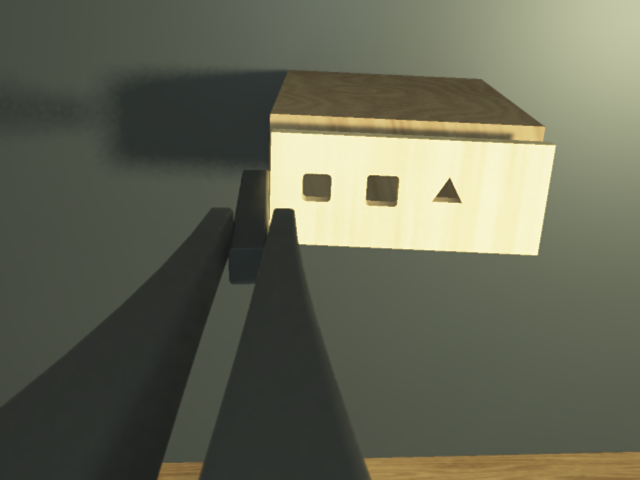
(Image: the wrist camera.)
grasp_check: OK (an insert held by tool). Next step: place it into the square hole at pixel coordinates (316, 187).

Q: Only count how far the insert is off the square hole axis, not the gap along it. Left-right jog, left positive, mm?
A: -16 mm
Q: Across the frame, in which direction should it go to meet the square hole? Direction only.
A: right
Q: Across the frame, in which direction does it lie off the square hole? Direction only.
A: left
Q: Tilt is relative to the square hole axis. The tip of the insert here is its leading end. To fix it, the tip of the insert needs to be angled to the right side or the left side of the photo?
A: It needs to be angled to the right side.
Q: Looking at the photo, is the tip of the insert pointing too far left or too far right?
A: It's pointing too far left.
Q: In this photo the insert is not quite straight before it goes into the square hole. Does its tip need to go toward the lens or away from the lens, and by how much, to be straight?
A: Toward the lens, 3°
